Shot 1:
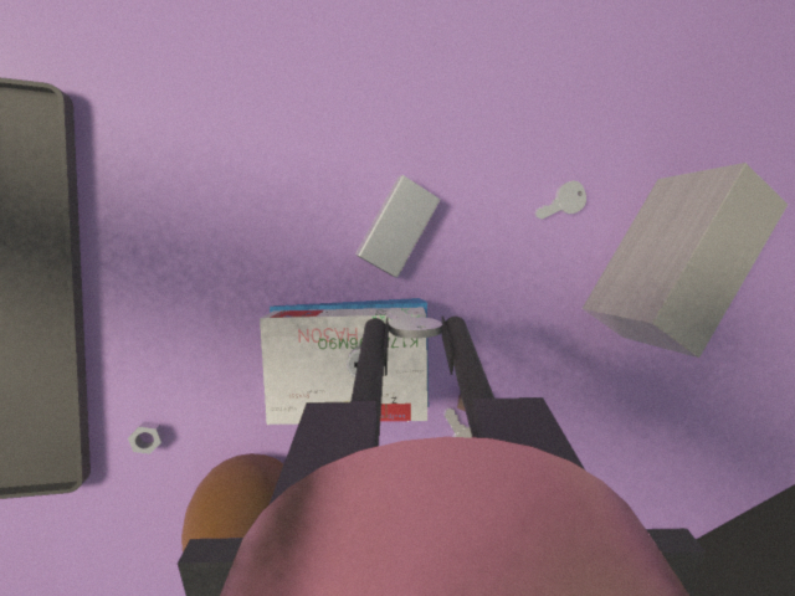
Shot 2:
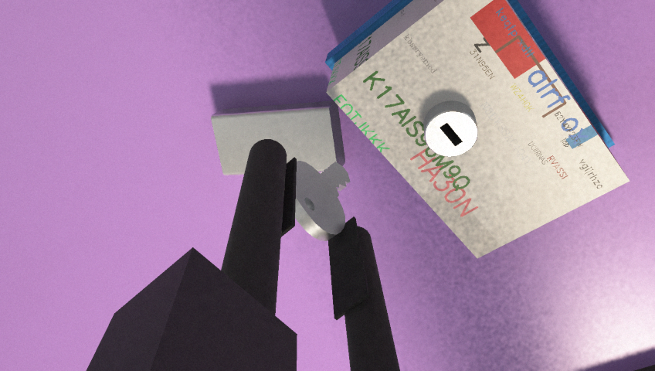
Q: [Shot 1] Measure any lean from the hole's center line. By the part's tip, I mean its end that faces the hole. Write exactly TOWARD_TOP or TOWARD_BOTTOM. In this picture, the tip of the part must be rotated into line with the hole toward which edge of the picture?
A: TOWARD_BOTTOM
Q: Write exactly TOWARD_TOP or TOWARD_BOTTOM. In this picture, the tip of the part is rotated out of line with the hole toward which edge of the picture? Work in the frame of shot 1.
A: TOWARD_TOP
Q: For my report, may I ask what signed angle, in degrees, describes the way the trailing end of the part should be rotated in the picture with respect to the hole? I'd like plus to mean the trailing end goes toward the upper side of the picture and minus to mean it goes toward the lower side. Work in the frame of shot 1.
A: +3°
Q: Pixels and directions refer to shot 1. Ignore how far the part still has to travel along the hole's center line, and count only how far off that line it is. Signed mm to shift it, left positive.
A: 17 mm
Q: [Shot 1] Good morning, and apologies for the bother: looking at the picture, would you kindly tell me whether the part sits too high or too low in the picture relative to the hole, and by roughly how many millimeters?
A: Too high, by 32 mm
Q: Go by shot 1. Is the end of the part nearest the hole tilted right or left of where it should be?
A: left
